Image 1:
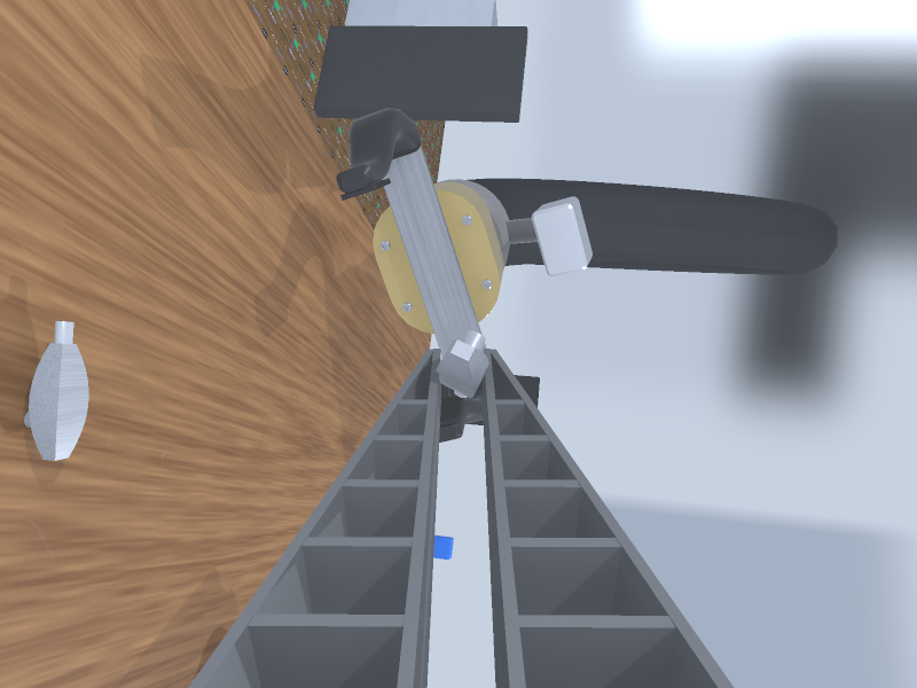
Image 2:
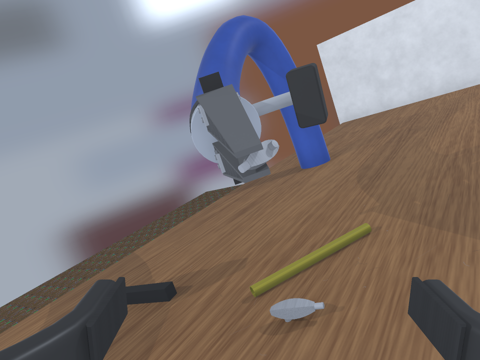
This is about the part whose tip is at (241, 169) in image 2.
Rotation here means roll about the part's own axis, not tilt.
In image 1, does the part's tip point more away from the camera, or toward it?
Away

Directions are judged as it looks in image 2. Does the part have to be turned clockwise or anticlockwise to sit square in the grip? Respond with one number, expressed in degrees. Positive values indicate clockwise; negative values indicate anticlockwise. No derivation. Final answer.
27
